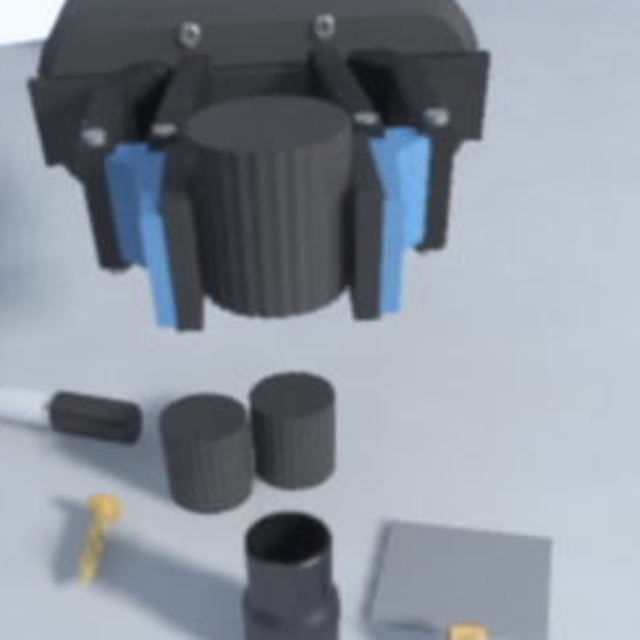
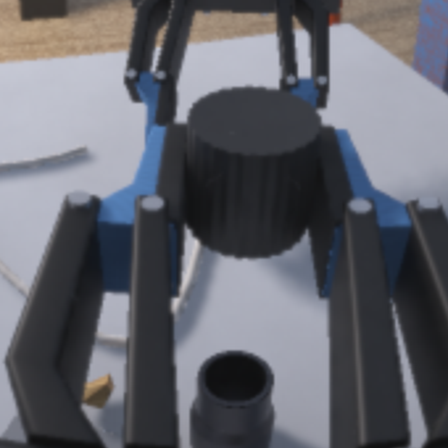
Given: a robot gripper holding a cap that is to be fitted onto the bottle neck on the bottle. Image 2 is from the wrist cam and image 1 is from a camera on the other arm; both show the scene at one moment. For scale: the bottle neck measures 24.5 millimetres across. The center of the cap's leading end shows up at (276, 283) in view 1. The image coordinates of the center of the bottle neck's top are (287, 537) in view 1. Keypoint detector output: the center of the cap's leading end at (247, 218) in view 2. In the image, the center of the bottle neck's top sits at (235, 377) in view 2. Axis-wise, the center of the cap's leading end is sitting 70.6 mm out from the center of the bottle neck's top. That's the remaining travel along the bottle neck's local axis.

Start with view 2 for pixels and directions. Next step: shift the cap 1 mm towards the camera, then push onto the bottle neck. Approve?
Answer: Yes. It's already straight, so go ahead.
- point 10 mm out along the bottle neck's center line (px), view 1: (286, 508)
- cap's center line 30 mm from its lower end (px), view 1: (267, 125)
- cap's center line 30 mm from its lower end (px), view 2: (254, 119)
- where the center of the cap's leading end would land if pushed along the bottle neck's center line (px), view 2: (235, 376)
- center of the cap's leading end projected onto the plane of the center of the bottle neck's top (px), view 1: (288, 539)
